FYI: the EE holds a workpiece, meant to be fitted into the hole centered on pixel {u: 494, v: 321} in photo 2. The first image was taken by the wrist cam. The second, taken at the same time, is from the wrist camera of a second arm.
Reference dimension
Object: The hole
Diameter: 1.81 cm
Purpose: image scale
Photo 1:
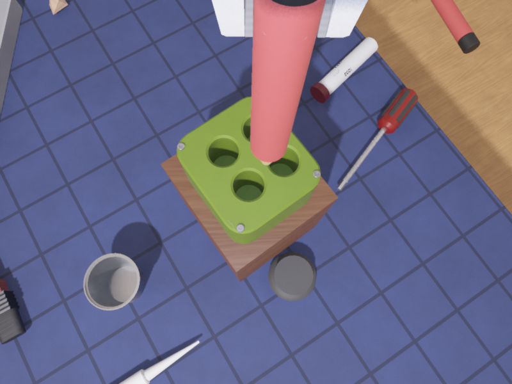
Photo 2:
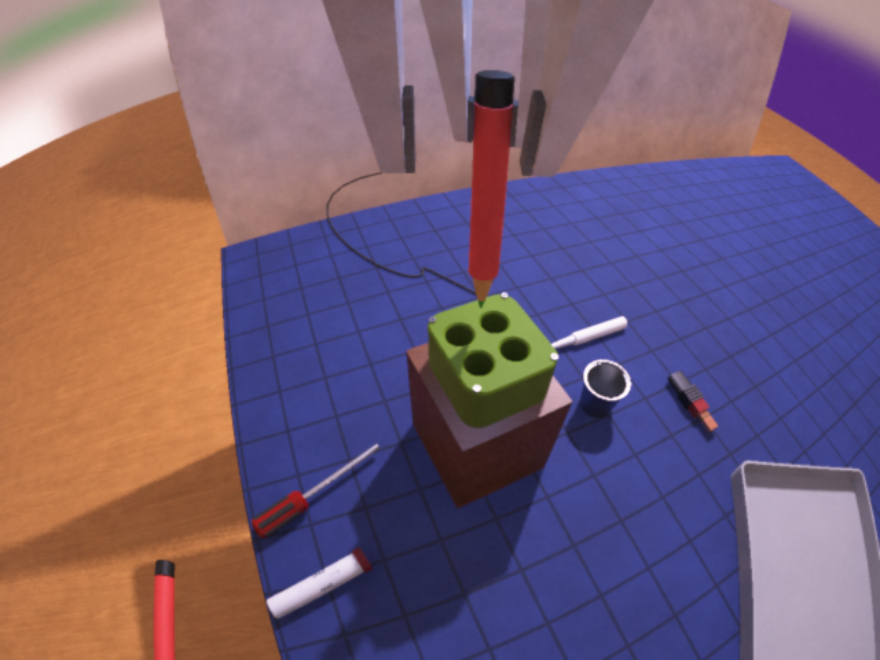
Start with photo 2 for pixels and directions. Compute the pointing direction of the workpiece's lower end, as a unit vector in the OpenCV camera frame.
[0.01, 0.67, 0.75]
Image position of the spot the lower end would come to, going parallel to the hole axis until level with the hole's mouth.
x=479, y=326
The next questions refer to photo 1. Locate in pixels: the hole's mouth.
x=248, y=184
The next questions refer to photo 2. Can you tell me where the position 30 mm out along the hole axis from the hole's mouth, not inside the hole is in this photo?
x=498, y=287
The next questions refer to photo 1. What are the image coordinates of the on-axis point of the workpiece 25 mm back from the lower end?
x=268, y=147
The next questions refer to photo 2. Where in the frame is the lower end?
x=480, y=306
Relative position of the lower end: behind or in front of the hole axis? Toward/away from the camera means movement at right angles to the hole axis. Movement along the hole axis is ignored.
In front
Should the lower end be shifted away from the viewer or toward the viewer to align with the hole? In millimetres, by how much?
Away, 5.2 mm
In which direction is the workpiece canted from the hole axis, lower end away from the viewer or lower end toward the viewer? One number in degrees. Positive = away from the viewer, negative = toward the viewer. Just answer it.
-0.6
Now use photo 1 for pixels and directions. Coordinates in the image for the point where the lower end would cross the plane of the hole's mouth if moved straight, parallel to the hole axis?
x=264, y=175
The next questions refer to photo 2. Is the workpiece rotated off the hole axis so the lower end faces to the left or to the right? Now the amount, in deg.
Right, 0.5°
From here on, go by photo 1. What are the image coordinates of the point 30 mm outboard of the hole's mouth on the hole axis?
x=248, y=166
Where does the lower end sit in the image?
x=265, y=165
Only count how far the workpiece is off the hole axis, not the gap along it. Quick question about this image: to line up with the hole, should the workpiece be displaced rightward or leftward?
It should be displaced leftward.
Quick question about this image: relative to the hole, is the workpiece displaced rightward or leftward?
It's displaced rightward.
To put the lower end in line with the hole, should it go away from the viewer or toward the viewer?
Toward
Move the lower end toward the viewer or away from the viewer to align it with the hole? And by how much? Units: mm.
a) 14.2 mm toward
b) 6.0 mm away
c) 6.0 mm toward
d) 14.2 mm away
c
